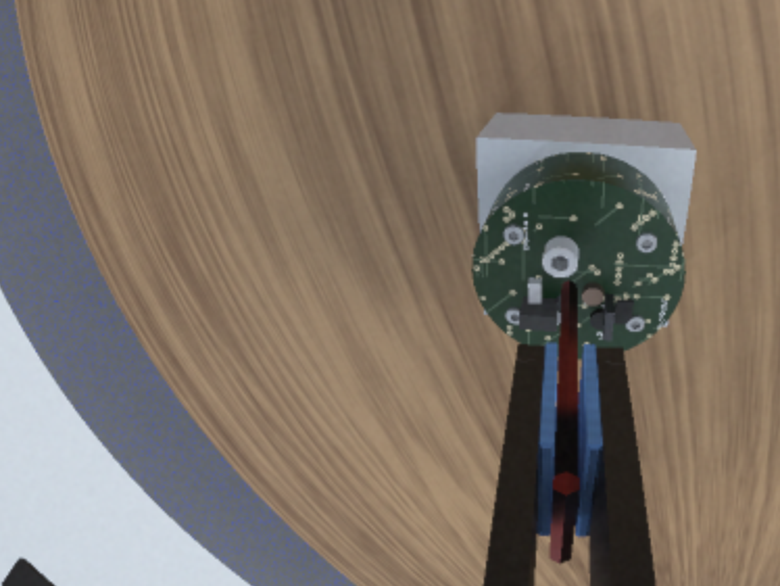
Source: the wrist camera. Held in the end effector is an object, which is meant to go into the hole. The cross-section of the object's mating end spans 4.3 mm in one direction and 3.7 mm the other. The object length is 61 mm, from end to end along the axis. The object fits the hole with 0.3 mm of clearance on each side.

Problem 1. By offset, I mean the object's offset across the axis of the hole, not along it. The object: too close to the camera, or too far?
Too far
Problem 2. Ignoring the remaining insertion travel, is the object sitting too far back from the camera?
Yes.
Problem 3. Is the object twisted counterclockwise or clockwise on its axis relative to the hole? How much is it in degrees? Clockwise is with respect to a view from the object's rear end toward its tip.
Hard to tell from this view: somewhere between 27.0 degrees clockwise and 8.0 degrees counterclockwise. I'd look again from closer, or from another side.
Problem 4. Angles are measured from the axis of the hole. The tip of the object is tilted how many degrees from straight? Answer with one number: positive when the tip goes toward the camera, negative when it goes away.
-3.9°
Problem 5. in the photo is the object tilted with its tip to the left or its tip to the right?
left
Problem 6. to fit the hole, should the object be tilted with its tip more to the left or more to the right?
right
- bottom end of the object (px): x=569, y=287
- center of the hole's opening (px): x=560, y=263
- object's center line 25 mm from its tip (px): x=568, y=350
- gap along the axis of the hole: 7 mm
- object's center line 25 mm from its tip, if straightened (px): x=562, y=356
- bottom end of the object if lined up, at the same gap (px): x=557, y=278
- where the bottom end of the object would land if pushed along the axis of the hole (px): x=570, y=271
